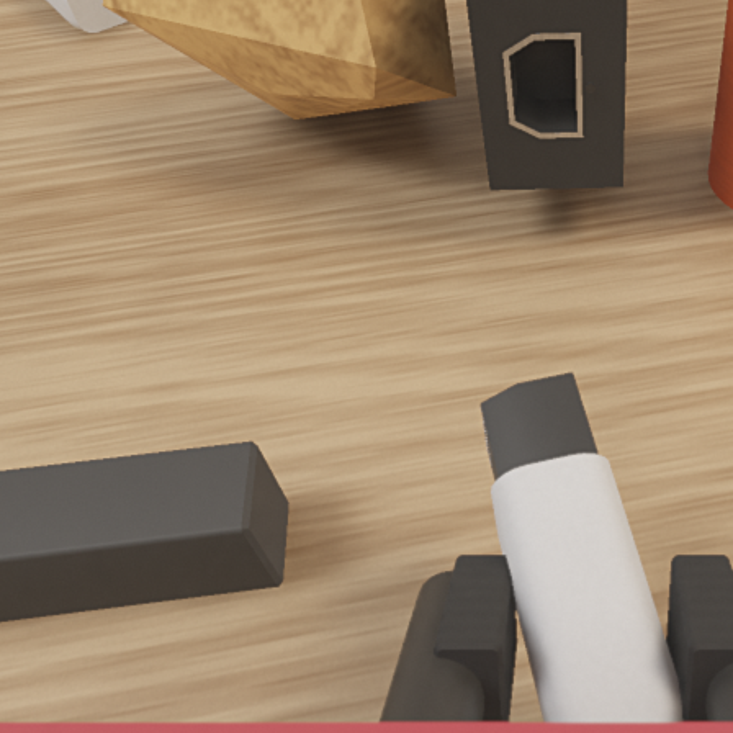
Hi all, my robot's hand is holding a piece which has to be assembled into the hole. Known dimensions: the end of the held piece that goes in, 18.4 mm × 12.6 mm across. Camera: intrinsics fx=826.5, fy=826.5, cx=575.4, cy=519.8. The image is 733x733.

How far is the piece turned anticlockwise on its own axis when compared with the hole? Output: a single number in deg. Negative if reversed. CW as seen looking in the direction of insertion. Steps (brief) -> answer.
Across its tip, its midline runs from (483,427) to (571,408)
Matched to the hole, that would run from (483,428) to (571,408)
So it's rolled about 2° clockwise
Answer: -2
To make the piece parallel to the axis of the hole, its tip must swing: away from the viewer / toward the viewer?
away
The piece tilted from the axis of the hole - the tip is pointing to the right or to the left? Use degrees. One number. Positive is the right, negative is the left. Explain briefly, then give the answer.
Tip at (527,418)
30 mm back along its center line: (583,617)
If it were straight, that would be at (519,609)
The difference has a component of 65.4 px to the right
At about 8.19 px/mm, that's 65.4 / 8.19 = 8.0 mm
Its back end leans asin(8.0 / 30) = 15° that way, so its tip points to the left
Answer: -15
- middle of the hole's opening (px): (544,88)
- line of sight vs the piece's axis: 59°
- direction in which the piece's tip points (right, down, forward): [-0.26, -0.88, 0.40]
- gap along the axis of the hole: 86.8 mm
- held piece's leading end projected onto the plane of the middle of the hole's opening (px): (542,84)
